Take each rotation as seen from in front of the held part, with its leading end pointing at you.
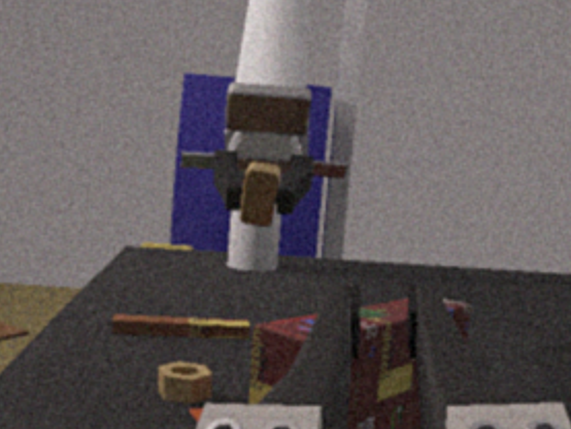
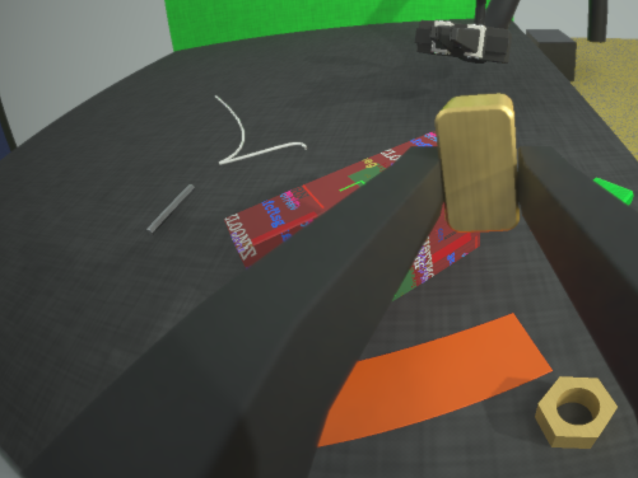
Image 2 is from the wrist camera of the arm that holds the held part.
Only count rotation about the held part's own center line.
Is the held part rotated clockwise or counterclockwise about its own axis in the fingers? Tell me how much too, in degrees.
clockwise, 5°
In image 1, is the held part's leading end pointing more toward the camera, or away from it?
toward
